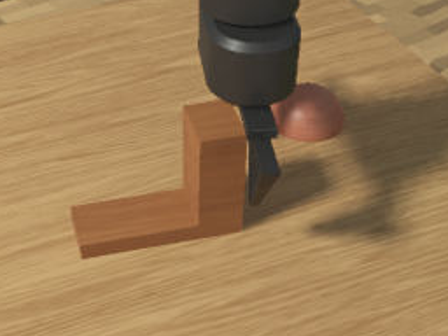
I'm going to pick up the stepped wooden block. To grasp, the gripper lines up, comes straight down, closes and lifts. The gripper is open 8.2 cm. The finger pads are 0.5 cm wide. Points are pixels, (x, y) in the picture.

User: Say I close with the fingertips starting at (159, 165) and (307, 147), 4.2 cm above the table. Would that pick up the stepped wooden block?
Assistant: Yes.
